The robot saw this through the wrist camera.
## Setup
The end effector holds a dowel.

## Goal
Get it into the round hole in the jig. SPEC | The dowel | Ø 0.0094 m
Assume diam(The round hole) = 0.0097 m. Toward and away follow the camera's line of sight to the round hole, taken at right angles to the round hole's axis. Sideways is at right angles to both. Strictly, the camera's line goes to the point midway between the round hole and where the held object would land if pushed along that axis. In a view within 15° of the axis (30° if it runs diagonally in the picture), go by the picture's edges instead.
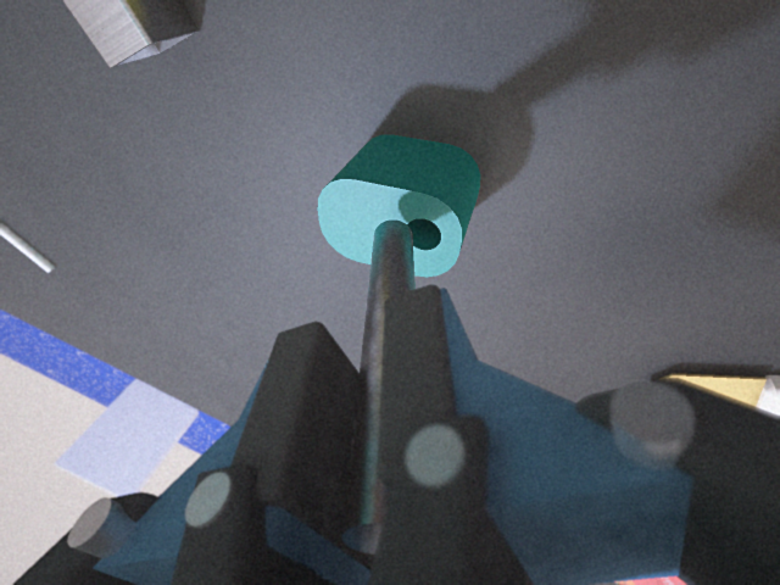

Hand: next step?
Tilt the dowel's back end 14° left and 11° away from the camera, pivoting on its tip. Shift the dowel 6.4 mm right and 0.8 mm away from the camera. Then push it straight in.

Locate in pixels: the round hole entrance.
x=422, y=234

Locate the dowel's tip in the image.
x=393, y=237

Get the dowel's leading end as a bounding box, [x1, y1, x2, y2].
[373, 219, 412, 253]

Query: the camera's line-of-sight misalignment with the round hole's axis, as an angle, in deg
37°

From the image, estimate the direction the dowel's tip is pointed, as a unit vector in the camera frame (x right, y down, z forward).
[0.02, -0.62, 0.79]

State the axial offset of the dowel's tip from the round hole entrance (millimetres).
7.4 mm

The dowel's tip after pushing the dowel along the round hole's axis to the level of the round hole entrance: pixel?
x=402, y=221

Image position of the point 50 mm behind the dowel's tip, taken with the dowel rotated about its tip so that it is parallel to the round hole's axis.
x=288, y=423
